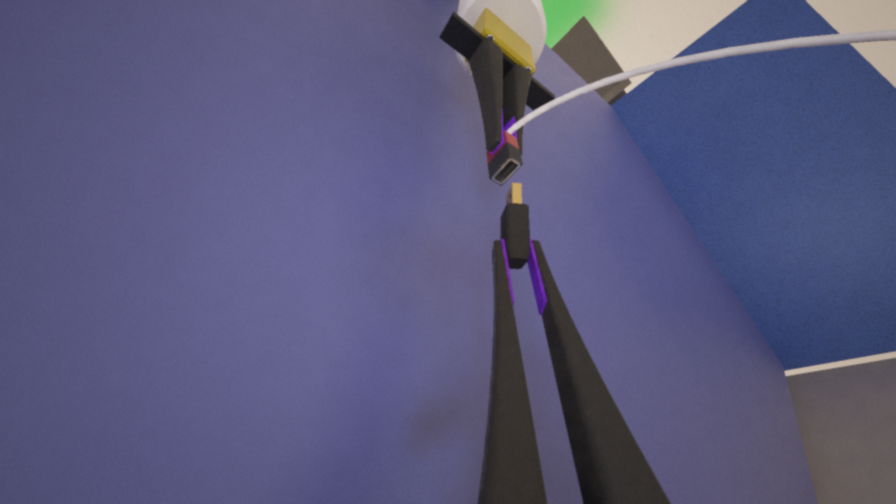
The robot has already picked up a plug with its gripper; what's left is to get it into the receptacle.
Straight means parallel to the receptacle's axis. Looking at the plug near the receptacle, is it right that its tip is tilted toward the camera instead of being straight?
Yes

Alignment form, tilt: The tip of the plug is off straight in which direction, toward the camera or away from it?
The tip is off straight by 18° toward the camera.

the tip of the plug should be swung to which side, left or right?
left

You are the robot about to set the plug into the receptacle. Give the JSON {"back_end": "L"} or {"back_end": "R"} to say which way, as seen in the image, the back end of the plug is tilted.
{"back_end": "L"}

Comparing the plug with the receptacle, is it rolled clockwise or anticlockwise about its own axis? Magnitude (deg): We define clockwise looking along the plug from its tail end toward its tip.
29 degrees anticlockwise

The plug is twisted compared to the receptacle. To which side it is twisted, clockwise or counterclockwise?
Counterclockwise

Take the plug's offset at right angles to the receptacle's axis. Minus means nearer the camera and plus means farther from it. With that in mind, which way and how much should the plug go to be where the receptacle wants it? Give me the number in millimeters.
-5 mm

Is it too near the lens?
No

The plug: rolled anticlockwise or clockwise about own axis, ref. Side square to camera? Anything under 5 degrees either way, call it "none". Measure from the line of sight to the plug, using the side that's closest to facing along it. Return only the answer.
clockwise
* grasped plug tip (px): (513, 189)
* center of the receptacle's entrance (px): (505, 171)
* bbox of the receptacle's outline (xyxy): [493, 159, 518, 183]
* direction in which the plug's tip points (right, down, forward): [0.06, -0.92, 0.38]
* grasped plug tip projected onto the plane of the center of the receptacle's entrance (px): (511, 178)
